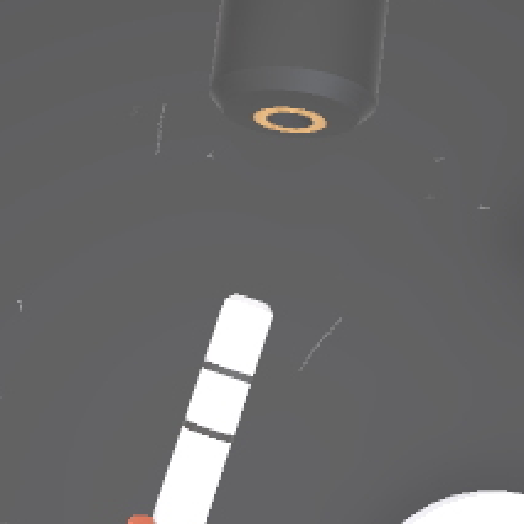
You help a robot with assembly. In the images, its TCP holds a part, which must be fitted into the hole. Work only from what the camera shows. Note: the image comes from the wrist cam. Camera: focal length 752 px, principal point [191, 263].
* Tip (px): [251, 300]
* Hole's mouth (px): [289, 120]
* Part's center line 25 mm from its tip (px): [187, 493]
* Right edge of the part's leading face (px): [268, 305]
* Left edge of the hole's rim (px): [266, 117]
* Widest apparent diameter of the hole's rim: 48 px
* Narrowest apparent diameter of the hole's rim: 16 px
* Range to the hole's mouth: 11.3 cm
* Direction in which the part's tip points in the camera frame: [0.32, -0.94, 0.12]
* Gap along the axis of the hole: 27.9 mm
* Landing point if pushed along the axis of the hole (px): [278, 89]
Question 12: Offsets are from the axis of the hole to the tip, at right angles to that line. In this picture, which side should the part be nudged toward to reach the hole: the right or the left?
It should be nudged toward the right.
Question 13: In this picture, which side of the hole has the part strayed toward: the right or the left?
It has strayed toward the left.
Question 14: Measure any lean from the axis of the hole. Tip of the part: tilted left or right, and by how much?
Right by 11°
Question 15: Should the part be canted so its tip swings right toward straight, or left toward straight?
Left
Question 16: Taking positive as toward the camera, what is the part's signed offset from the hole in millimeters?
+11.4 mm
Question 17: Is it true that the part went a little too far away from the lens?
No
